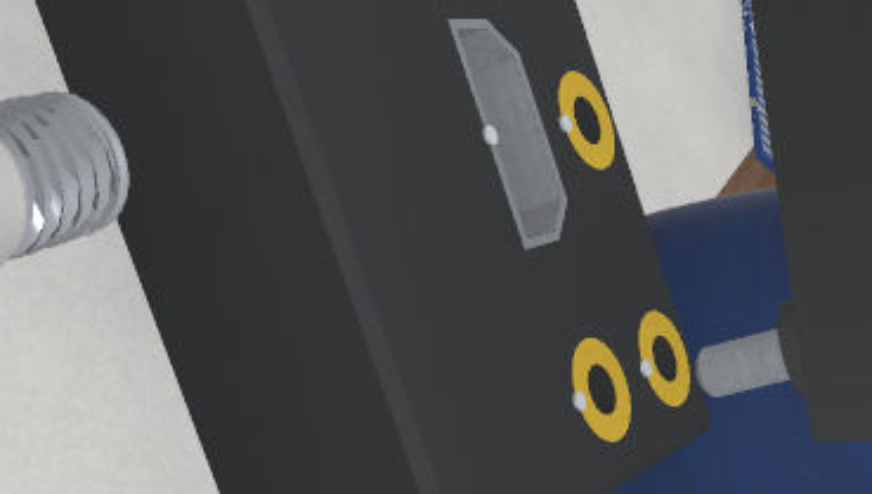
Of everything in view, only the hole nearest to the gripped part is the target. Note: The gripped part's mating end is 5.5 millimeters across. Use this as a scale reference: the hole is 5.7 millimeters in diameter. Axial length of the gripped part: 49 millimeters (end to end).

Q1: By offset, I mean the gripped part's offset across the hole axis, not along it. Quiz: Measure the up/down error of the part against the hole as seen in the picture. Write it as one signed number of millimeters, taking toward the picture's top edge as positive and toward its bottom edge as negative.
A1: -1 mm
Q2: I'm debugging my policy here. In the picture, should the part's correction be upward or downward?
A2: Upward
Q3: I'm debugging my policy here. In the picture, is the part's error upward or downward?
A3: Downward
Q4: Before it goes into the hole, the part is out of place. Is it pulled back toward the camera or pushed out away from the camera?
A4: Pushed out
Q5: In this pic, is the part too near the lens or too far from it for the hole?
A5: Too far
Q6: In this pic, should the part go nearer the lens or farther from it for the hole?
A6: Nearer
